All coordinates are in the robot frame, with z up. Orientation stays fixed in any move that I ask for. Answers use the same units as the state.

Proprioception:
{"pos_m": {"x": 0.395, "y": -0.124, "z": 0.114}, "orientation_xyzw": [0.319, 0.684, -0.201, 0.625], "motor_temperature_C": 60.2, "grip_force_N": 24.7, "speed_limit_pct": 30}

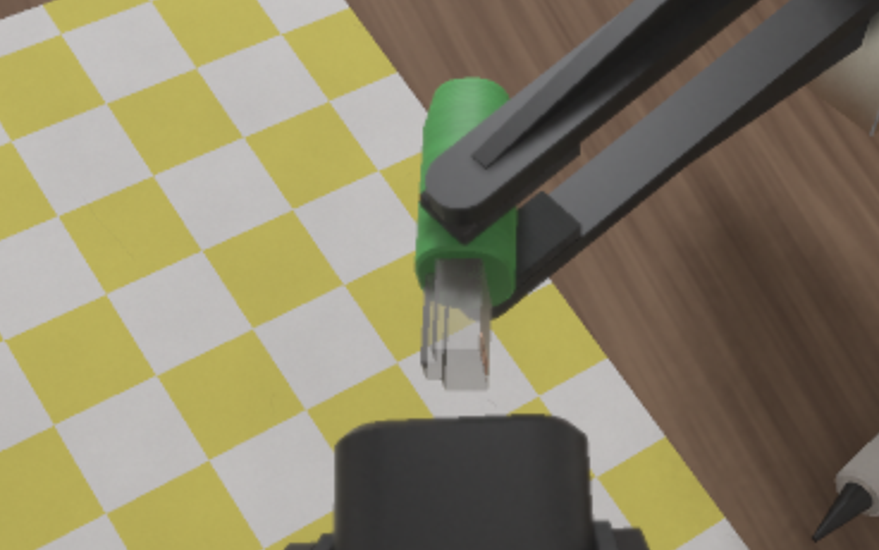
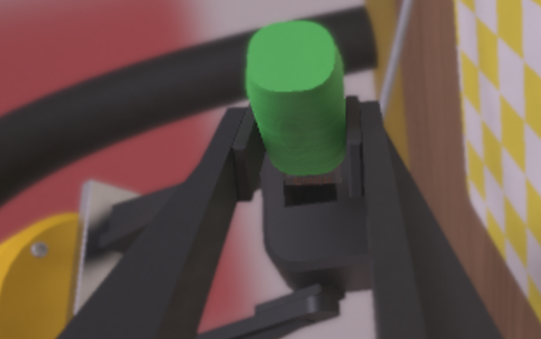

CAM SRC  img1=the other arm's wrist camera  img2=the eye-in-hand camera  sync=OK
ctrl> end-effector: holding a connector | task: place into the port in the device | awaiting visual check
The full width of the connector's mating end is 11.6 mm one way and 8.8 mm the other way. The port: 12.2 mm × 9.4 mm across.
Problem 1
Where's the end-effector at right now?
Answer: {"x": 0.395, "y": -0.124, "z": 0.114}
